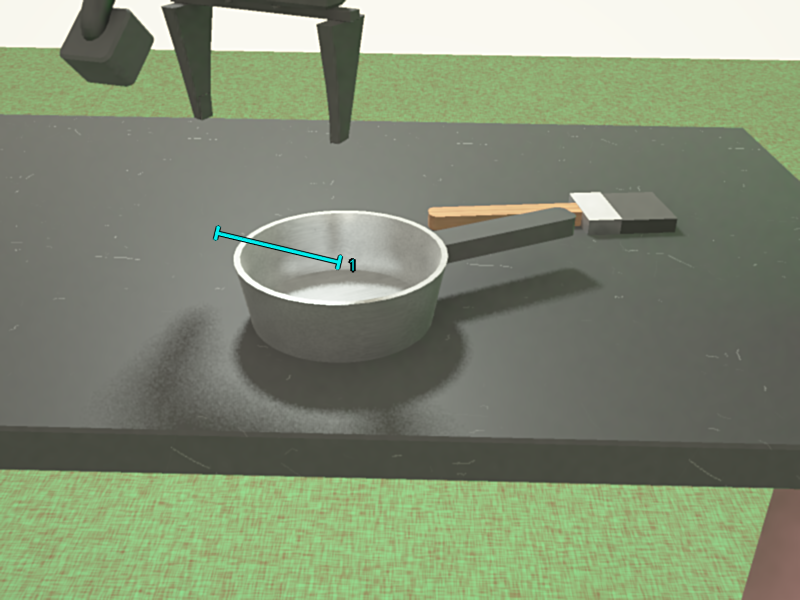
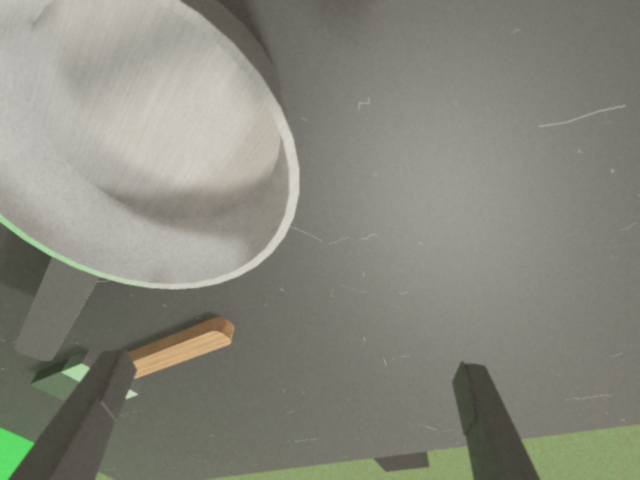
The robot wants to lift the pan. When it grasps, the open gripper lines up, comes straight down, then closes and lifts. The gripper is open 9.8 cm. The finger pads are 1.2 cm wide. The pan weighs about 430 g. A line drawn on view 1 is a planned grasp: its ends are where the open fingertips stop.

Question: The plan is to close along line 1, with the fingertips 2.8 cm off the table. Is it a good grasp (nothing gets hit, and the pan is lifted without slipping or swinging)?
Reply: No

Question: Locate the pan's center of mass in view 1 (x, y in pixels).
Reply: (354, 289)
